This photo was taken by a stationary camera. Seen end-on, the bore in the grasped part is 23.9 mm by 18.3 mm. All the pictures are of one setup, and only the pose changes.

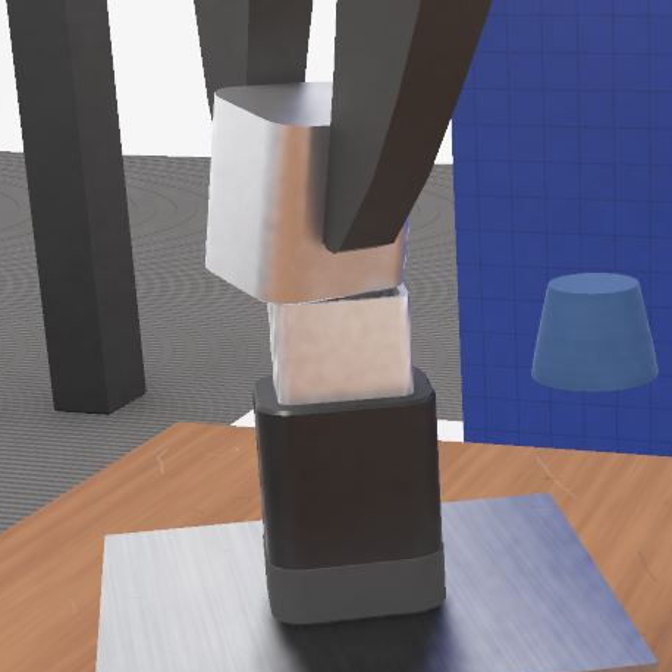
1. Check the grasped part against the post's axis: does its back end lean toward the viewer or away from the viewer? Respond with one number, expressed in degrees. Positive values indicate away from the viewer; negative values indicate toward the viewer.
-7

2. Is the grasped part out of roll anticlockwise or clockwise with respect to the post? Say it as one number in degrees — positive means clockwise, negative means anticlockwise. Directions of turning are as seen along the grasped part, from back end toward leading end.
-30

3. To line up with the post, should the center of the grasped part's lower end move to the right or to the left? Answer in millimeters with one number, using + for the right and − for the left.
+4.9

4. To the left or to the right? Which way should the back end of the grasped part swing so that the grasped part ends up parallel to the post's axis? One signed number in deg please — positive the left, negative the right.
+8
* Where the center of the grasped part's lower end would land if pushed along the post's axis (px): (306, 292)

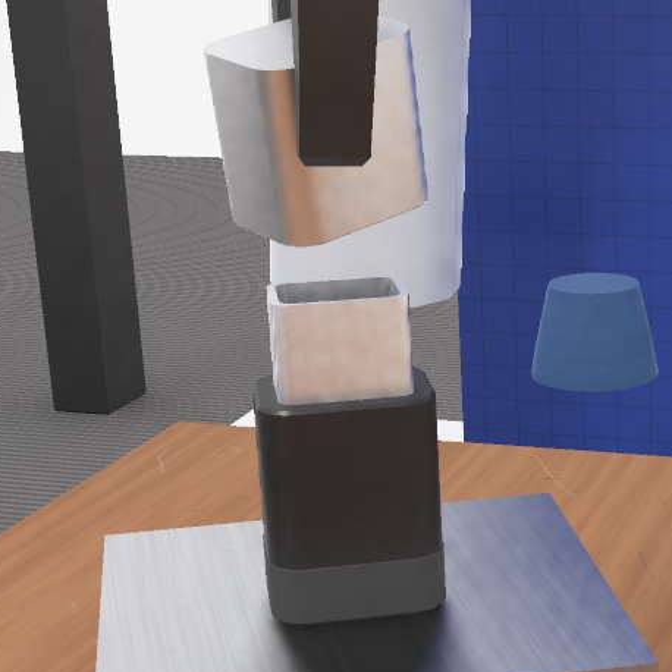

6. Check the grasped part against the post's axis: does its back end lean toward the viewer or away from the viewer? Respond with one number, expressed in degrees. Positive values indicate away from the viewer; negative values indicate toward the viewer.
-11

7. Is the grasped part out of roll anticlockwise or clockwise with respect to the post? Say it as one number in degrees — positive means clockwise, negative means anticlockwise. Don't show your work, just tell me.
-29

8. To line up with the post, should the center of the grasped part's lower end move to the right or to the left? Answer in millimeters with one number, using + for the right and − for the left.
+0.1

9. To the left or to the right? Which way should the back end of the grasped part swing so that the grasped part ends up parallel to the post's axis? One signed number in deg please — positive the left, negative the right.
-4
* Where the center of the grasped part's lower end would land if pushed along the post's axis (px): (336, 285)

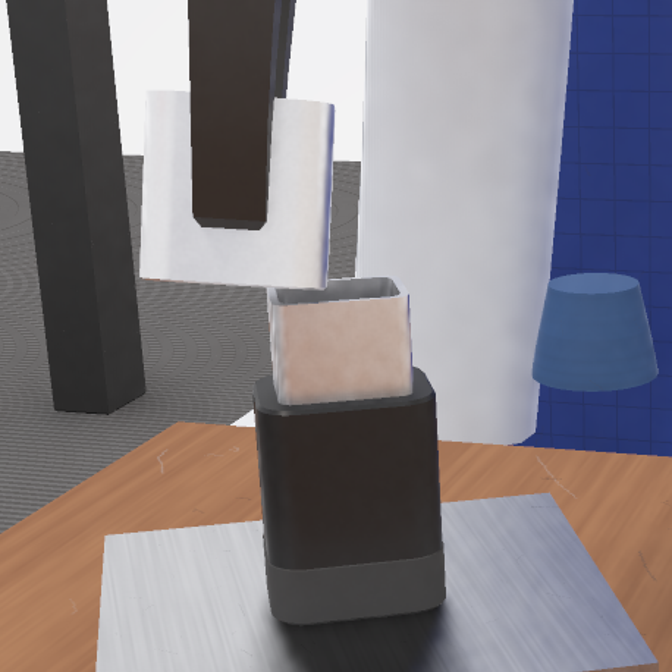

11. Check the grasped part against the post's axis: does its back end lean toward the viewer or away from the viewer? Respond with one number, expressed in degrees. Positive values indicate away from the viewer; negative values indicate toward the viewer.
+11

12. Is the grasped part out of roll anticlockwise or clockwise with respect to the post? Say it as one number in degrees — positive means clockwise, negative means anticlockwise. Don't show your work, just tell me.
+6

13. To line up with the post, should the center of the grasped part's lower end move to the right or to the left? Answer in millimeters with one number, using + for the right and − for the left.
+15.8

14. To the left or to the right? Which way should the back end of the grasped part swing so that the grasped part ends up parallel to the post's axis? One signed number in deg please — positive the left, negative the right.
+7
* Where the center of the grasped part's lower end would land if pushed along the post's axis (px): (237, 306)

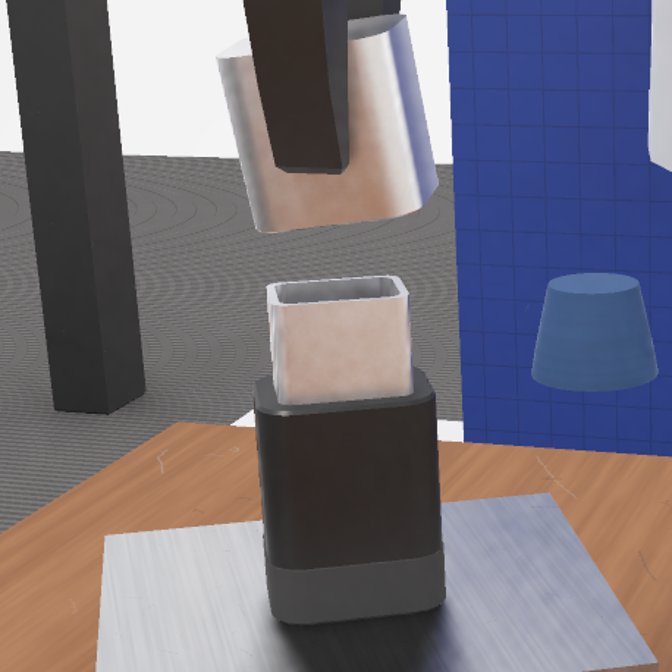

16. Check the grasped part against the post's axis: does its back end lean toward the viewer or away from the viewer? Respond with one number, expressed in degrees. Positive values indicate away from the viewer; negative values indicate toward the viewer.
-3

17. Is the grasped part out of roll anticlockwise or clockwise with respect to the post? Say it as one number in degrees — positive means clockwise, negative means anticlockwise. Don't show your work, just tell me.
+20

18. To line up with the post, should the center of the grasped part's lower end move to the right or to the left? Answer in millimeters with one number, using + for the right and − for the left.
-2.8

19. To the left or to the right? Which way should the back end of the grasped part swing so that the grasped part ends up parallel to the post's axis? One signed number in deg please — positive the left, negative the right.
-8
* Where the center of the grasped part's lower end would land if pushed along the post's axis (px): (353, 280)

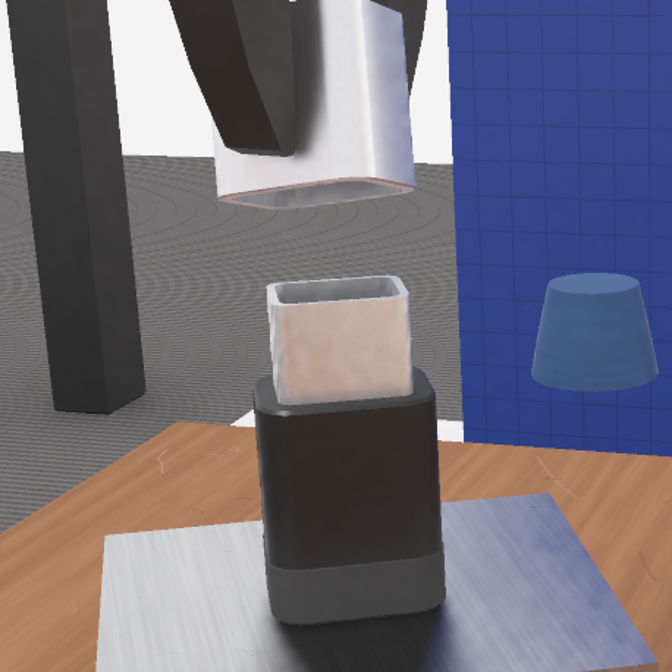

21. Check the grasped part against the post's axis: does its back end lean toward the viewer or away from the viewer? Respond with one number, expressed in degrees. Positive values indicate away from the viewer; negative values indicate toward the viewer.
+18

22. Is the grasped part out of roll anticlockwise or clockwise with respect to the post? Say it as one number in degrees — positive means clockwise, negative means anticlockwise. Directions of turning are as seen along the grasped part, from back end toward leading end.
+34

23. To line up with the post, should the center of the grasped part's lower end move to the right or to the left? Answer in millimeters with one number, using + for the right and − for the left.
+2.0

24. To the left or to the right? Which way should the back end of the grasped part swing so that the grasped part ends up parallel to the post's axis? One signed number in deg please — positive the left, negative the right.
-1
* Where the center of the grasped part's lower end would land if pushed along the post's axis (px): (324, 288)

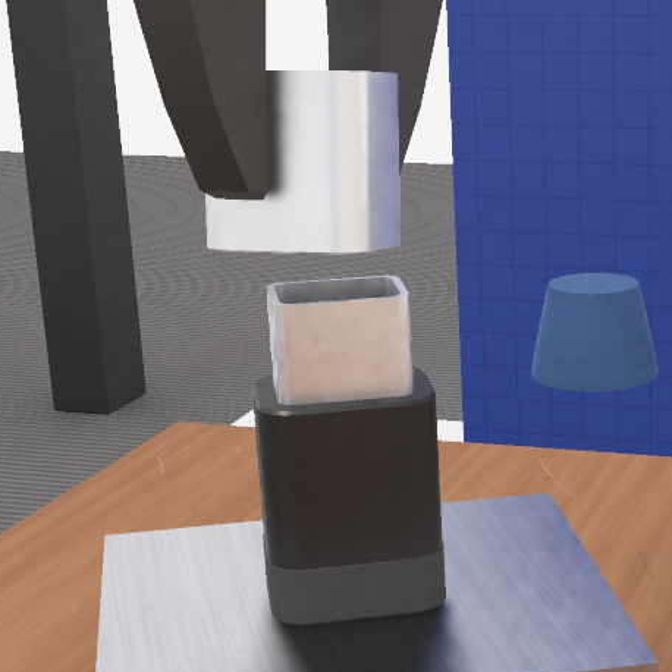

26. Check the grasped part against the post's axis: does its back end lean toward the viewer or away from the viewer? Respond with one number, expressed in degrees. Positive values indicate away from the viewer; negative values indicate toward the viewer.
+7

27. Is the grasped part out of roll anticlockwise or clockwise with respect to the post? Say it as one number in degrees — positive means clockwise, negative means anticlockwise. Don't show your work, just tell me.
+28

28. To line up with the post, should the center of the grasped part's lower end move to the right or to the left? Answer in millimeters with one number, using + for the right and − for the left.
+4.7

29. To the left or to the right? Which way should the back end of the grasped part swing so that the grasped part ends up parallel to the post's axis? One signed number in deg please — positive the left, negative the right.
+3
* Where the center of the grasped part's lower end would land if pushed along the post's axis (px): (307, 284)

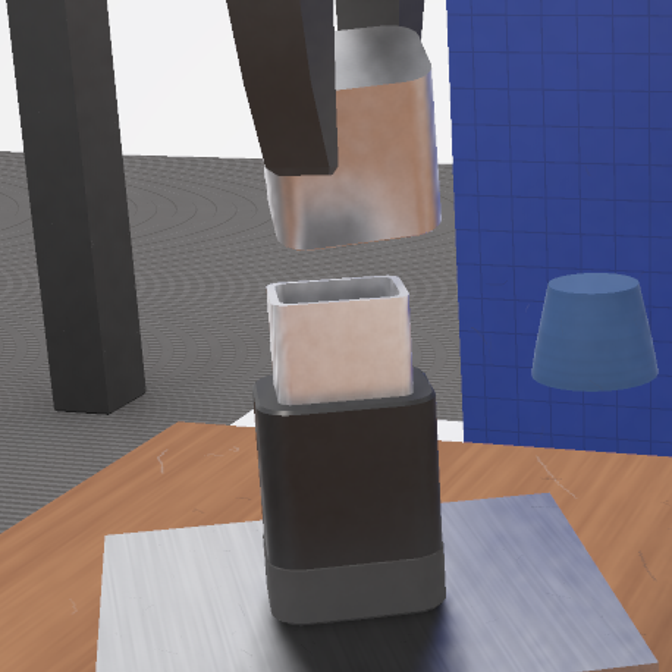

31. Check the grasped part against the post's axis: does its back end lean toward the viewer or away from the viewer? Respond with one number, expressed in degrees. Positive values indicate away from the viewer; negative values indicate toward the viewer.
-18

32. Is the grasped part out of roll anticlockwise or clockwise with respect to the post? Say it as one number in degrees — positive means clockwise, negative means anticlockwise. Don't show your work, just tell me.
-1

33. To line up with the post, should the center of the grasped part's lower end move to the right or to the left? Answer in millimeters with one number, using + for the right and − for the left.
-3.7

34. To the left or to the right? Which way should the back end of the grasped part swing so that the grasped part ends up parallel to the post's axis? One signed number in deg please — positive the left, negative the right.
-2
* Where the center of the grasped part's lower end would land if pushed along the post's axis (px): (357, 262)

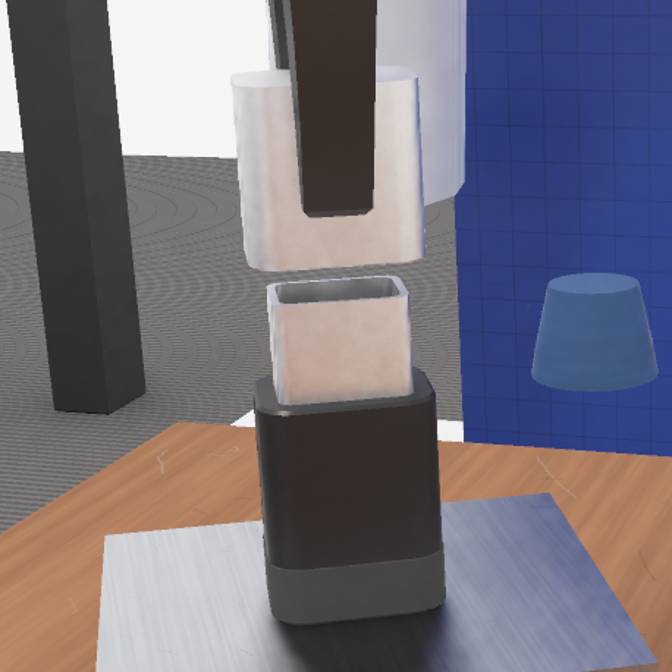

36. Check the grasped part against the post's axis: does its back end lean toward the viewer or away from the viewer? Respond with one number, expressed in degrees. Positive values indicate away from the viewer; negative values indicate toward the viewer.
0

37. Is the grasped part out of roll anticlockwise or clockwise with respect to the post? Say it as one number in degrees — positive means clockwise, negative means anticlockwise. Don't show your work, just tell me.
0

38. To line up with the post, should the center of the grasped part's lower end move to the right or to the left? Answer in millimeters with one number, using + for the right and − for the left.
0.0

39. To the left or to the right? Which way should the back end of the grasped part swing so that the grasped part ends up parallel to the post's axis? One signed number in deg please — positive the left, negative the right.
0
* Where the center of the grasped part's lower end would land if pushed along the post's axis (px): (336, 290)
